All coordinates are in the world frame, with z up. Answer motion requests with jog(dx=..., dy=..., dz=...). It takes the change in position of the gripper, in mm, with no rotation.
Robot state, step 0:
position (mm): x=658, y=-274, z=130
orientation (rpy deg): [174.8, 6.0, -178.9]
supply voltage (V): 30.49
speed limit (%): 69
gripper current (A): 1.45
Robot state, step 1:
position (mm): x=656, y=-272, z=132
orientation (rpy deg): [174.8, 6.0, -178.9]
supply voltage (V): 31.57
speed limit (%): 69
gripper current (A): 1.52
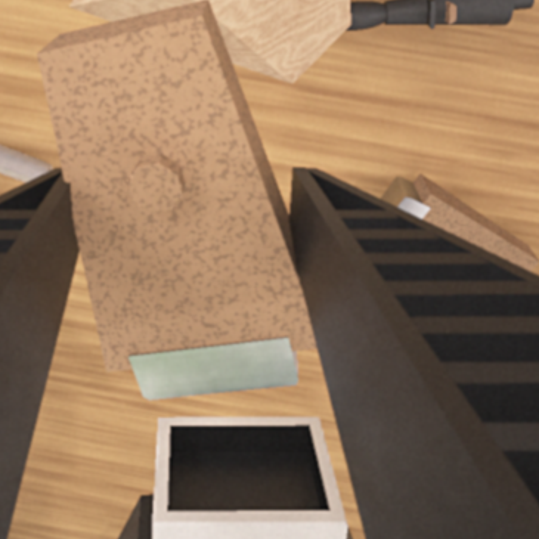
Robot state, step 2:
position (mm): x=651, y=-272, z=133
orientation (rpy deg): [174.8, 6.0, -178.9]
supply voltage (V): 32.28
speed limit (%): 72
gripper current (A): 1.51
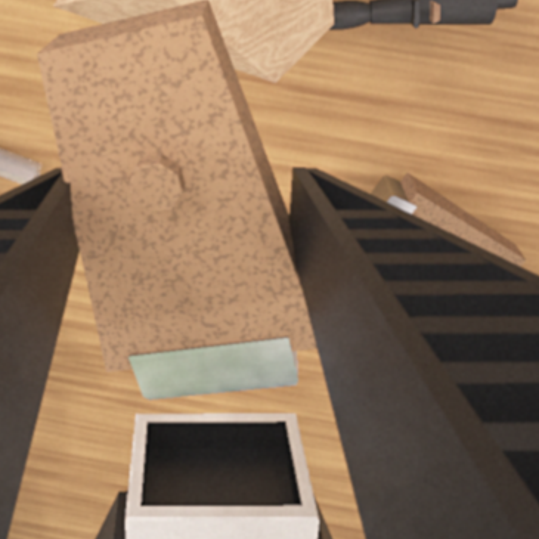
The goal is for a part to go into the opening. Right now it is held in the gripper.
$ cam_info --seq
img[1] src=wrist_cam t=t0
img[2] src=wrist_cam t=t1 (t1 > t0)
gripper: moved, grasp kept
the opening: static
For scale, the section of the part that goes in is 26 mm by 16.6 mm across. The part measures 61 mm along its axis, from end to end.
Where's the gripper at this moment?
x=651, y=-272, z=133
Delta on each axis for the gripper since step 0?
x=-7, y=2, z=3
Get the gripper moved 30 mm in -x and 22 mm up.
jog(dx=-30, dy=0, dz=22)
